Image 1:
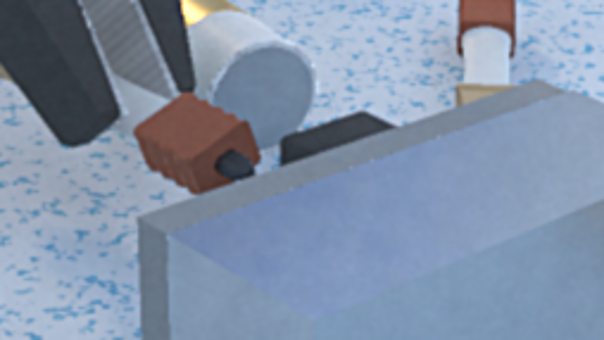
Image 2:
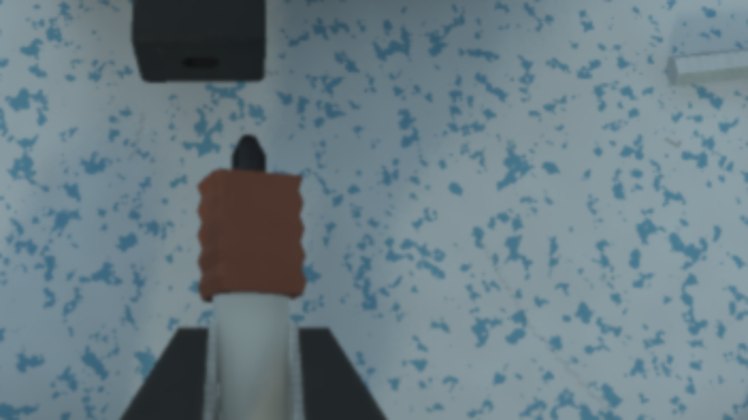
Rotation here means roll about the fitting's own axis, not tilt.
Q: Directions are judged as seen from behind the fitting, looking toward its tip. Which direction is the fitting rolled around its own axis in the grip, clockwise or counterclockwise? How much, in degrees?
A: clockwise, 20°

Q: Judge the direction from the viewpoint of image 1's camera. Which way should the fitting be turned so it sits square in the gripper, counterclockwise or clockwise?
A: clockwise

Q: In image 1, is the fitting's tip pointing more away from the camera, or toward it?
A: toward

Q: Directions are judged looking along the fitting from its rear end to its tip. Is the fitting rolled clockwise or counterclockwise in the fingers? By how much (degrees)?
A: clockwise, 20°
